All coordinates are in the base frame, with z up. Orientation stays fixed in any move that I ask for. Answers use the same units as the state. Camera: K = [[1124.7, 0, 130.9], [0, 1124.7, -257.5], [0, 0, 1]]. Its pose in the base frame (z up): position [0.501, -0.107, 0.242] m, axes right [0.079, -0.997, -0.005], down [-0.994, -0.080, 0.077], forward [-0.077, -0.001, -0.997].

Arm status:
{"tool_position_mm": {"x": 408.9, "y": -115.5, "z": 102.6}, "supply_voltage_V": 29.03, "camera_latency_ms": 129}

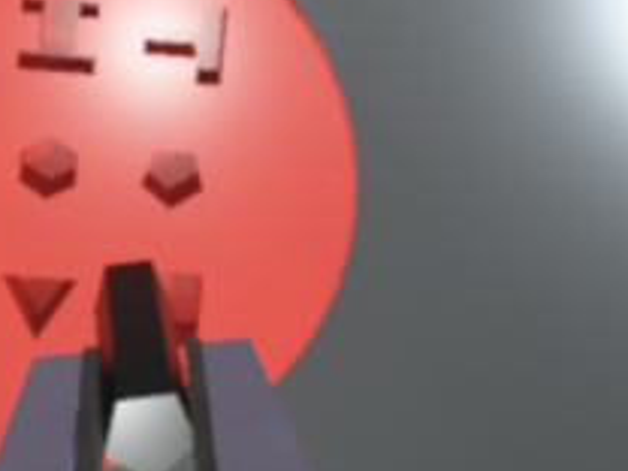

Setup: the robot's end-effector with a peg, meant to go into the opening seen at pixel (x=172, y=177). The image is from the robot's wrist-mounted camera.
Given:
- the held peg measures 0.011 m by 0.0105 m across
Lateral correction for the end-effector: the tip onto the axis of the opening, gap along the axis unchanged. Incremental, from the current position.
{"x": -9.4, "y": -8.6, "z": 0.0}

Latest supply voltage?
29.03 V

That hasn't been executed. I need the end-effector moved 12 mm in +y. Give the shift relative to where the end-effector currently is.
{"x": 0.0, "y": 12.0, "z": 0.0}
